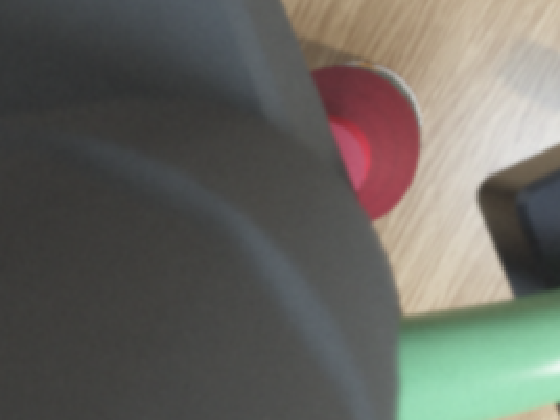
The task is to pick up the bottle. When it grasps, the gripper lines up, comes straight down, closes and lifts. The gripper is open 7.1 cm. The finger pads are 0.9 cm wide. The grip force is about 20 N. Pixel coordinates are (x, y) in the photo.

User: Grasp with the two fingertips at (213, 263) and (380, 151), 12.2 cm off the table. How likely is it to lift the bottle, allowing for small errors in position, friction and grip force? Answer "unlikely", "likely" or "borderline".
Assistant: borderline
